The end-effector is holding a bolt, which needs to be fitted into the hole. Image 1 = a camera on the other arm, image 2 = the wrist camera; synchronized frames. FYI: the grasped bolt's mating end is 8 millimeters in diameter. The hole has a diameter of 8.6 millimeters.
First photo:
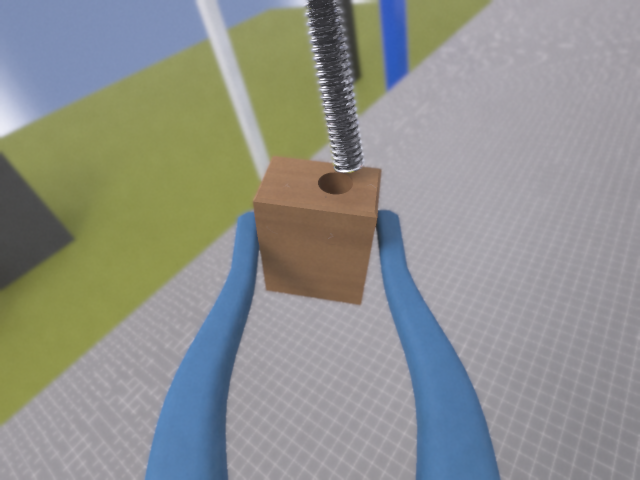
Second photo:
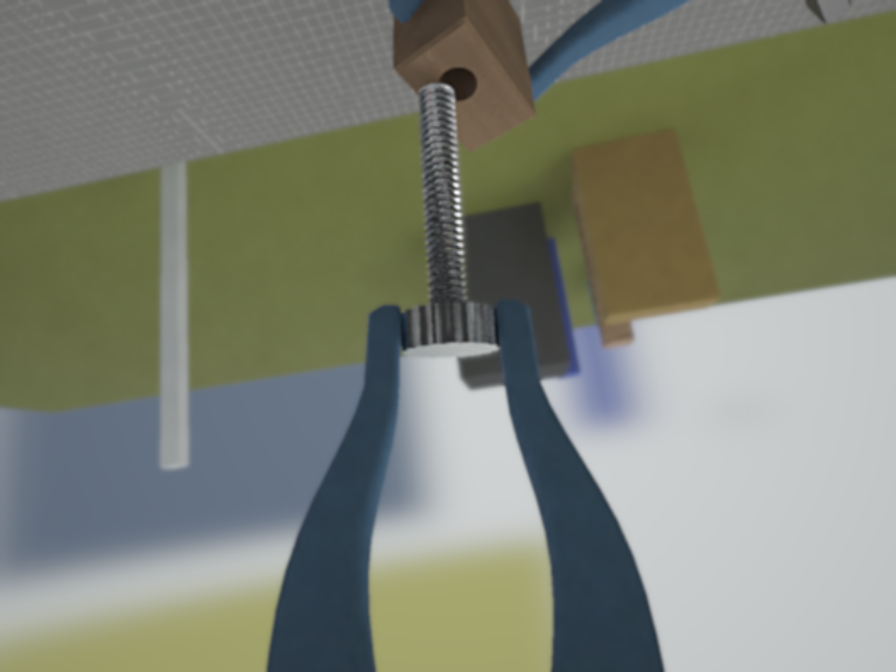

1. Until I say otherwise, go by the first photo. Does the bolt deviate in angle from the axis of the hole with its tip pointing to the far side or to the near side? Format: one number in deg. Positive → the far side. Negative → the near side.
-10
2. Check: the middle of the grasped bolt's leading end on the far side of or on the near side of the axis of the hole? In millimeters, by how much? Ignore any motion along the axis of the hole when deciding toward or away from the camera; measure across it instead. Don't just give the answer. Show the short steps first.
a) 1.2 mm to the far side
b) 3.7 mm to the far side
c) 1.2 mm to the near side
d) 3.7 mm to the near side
The first photo: tip at (349, 166), hole at (335, 183)
The second photo: tip at (436, 93), hole at (457, 84)
Let g be the gap along the axis, d the offset away from the first photo's camera, and s the offset to the right in the first photo
s ≈ 3.1 mm
In the first photo it looks 4.2 mm out along the axis: 0.78 g + 0.63 d - 0.01 s = 4.2
In the second photo it looks -4.8 mm across the axis (right is positive): -0.81 d - 0.59 s = -4.8
Solving: g = 2.5 mm, d = 3.7 mm
So: b
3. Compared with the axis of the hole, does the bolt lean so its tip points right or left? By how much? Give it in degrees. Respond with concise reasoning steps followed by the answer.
Tip at (349, 166)
30 mm back along its center line: (326, 32)
If it were straight, that would be at (361, 36)
The difference has a component of 35.6 px left
At about 5.11 px/mm, that's 35.6 / 5.11 = 7.0 mm
Its tail end leans asin(7.0 / 30) = 13° that way, so its tip points right
So: right, 13°
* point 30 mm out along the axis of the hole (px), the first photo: (343, 57)
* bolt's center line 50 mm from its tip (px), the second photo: (448, 321)
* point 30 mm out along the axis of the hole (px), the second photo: (465, 191)
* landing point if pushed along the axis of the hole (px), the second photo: (435, 85)
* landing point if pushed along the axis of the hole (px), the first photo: (348, 174)
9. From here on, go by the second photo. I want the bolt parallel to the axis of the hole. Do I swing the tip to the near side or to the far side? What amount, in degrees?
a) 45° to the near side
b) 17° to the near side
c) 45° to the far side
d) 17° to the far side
d
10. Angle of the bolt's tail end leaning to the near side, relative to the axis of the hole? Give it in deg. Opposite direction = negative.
-17
